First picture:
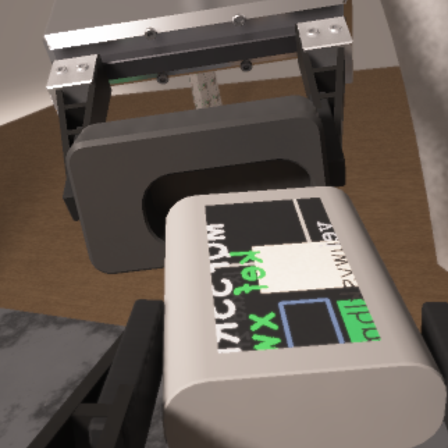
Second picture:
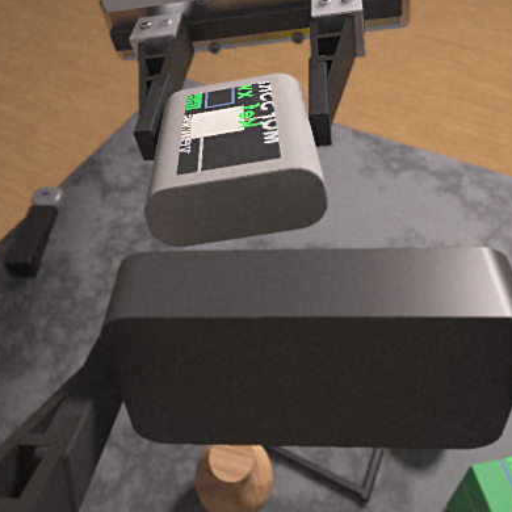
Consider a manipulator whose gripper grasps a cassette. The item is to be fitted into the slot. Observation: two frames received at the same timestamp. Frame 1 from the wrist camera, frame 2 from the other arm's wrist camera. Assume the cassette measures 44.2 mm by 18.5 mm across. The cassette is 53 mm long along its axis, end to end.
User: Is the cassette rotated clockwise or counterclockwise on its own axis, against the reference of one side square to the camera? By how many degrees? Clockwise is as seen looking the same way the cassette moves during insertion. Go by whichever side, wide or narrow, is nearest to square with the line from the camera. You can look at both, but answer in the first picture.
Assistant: 10° clockwise
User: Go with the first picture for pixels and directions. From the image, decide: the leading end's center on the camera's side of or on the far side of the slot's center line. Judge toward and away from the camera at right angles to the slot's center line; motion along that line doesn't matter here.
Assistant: camera's side
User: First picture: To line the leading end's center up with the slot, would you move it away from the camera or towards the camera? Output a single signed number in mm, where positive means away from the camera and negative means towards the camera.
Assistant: 8.5
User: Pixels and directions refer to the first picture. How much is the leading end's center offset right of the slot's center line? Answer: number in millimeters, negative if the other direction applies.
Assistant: 7.7
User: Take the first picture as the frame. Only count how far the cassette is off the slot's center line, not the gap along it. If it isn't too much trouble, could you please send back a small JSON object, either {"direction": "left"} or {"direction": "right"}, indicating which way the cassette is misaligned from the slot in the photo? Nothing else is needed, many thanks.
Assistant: {"direction": "right"}
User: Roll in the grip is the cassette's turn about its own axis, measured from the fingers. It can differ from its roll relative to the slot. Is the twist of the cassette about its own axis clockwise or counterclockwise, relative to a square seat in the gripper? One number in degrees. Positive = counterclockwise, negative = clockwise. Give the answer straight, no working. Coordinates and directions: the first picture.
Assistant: -1
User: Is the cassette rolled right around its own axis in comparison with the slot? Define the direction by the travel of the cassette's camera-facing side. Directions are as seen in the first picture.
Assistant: yes
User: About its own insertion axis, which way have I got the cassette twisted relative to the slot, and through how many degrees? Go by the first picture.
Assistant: Clockwise, through 6 degrees.
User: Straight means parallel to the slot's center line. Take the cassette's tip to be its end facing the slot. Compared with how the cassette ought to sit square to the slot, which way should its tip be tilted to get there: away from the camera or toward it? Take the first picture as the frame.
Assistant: Away from the camera
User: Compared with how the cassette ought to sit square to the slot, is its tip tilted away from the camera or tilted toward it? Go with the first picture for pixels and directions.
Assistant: Toward it
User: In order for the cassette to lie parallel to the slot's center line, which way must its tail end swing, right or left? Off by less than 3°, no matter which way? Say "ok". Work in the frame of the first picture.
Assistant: left
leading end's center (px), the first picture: [260, 224]
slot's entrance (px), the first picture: [229, 205]
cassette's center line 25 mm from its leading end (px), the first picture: [277, 295]
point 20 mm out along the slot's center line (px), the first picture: [229, 241]
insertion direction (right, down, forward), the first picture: [0.04, -0.29, 0.96]
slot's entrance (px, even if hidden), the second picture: [272, 325]
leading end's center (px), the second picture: [235, 209]
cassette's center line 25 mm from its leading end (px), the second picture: [234, 154]
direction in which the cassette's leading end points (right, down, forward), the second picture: [0.01, 0.52, -0.86]
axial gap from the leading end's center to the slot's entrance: 27.3 mm
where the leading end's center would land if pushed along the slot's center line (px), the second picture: [228, 302]
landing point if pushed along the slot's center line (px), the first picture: [255, 176]
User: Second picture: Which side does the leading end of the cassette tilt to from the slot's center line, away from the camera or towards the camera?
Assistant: towards
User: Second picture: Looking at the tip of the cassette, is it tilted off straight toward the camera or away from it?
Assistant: Toward
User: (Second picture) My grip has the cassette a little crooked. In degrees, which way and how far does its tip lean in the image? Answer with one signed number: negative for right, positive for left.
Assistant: -4°
